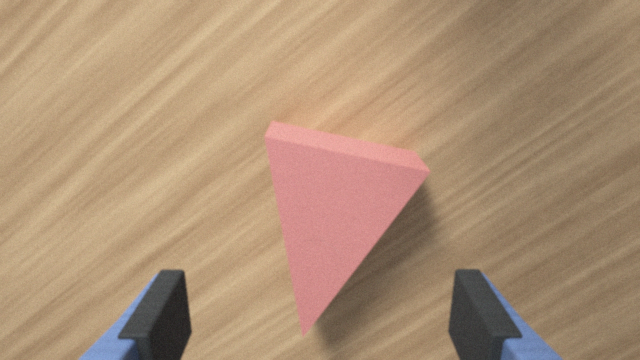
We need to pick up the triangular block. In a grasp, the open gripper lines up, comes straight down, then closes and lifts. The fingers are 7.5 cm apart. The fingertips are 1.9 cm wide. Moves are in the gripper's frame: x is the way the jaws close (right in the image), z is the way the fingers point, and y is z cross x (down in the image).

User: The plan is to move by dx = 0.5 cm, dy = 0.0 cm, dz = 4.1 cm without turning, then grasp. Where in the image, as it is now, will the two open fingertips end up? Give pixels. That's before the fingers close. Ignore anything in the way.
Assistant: [232, 236] and [432, 236]

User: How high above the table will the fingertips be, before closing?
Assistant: 3.1 cm

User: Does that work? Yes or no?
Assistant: No

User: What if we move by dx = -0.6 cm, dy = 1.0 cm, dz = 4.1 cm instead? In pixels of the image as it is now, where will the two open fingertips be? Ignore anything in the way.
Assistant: [207, 259] and [402, 258]

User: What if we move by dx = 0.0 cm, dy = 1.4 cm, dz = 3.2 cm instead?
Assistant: [217, 282] and [421, 282]
